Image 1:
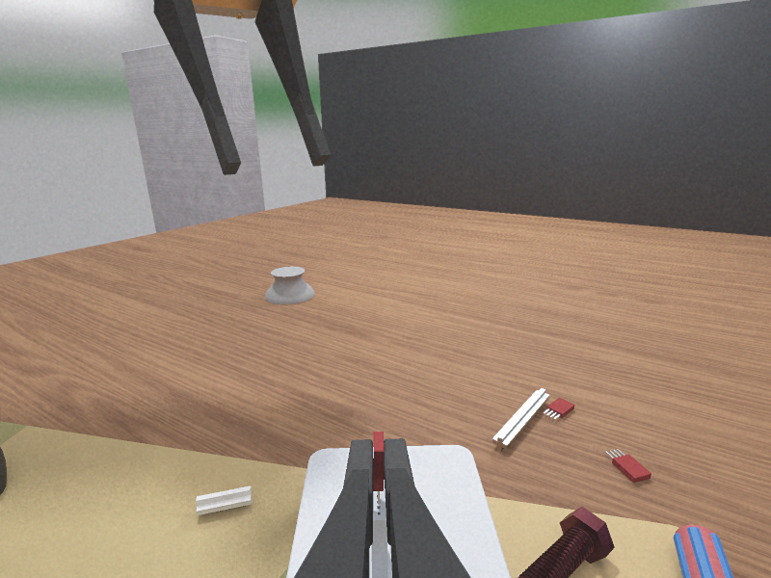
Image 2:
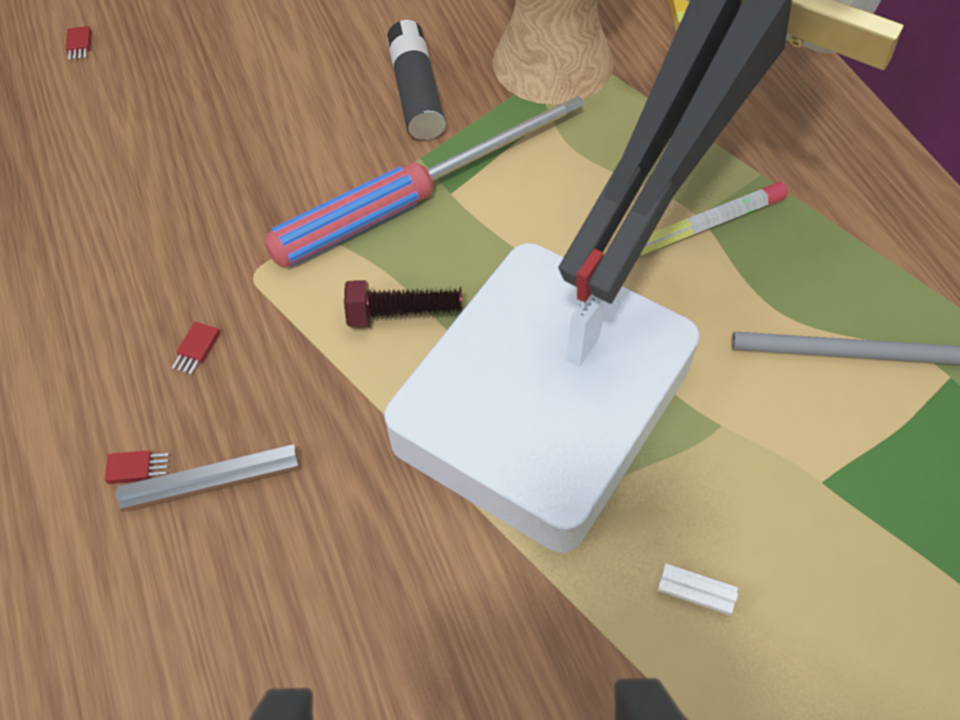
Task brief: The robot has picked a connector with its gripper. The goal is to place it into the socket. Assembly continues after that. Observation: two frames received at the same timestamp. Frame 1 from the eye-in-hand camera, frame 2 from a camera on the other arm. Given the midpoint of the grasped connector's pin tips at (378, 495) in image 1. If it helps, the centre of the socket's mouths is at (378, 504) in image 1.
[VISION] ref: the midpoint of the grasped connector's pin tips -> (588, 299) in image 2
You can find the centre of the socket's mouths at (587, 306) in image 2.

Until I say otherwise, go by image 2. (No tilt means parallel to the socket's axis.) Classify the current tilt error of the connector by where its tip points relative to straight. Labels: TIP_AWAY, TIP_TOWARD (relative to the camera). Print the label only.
TIP_AWAY
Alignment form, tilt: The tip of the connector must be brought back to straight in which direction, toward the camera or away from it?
The tip must be brought back 4° toward the camera.
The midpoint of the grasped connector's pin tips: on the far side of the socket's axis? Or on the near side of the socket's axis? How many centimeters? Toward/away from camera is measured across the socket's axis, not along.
0.0 cm
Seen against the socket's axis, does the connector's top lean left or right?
left
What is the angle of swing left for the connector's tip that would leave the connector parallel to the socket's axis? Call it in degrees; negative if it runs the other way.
3
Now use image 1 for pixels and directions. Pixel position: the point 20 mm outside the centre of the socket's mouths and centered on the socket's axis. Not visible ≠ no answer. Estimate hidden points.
(377, 459)
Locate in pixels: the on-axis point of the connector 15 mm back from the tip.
(378, 459)
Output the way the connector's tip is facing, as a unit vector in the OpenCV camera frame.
[0.00, 0.96, 0.27]
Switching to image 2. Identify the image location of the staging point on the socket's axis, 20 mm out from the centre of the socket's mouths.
(592, 271)
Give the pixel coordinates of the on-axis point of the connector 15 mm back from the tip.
(589, 275)
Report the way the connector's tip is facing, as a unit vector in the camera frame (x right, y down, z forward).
[0.07, 0.48, 0.87]
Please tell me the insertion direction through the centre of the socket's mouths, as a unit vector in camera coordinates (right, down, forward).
[0.02, 0.53, 0.85]
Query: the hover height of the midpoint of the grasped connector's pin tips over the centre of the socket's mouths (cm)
0.4 cm
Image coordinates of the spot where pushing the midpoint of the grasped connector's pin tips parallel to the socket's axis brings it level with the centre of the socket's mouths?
(587, 306)
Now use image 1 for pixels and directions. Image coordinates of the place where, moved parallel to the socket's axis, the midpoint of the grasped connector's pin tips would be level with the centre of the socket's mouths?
(378, 504)
